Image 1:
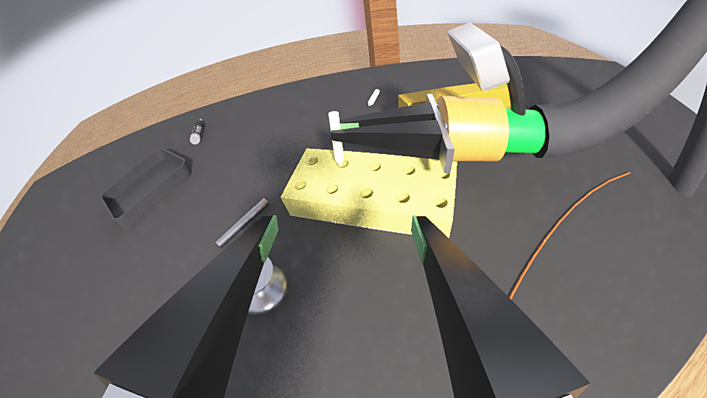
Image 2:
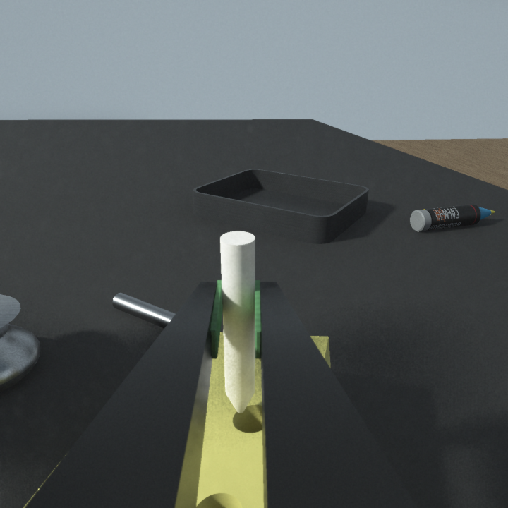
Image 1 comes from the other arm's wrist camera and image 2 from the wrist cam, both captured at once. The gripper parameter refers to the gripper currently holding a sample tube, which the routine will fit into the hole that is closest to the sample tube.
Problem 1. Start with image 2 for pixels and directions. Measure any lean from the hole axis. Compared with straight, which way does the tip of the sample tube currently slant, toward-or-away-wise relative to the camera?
Away from the camera
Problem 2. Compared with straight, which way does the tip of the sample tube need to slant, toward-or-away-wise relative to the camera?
Toward the camera
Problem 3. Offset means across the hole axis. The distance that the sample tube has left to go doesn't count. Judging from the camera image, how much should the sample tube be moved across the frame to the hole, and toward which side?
3.1 mm toward the right
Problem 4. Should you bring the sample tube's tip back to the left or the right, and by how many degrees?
The right, 6°
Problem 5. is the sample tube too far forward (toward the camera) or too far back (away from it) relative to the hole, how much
too far back, 2.2 mm
